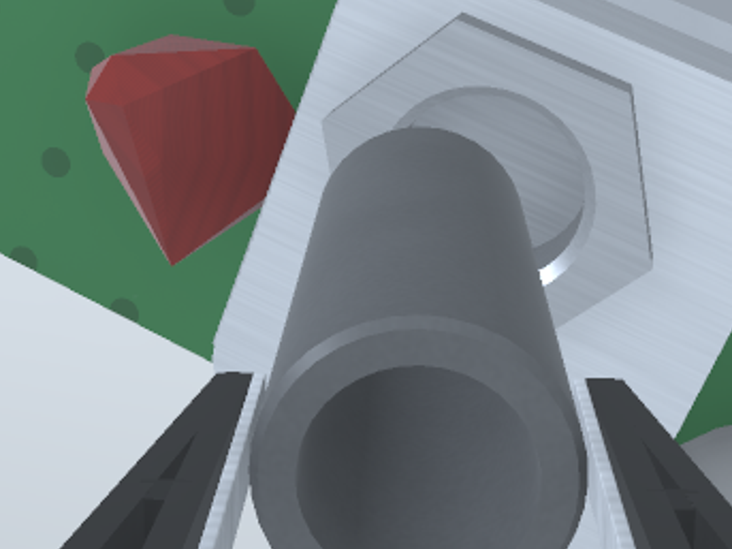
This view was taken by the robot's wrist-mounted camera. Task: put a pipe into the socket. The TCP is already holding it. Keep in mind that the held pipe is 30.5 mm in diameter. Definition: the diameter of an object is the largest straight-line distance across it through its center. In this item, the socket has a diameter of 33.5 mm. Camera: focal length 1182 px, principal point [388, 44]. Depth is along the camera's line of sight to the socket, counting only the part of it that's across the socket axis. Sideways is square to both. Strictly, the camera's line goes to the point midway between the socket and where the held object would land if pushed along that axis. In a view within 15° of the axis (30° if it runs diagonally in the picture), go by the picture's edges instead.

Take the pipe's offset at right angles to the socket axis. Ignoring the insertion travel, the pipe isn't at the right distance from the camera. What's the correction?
Move it farther from the camera.
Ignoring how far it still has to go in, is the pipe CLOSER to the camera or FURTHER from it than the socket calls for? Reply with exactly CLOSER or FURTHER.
CLOSER
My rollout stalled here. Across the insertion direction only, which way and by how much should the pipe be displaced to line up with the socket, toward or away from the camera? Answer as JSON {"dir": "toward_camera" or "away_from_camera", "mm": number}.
{"dir": "away_from_camera", "mm": 2}
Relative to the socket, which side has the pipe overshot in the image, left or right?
Left
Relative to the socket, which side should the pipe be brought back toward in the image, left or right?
Right
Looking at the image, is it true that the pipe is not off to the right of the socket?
Yes
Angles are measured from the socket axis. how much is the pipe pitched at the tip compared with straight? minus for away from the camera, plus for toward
-9°
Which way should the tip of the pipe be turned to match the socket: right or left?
Right
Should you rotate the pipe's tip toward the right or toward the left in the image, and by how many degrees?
Toward the right, 9°
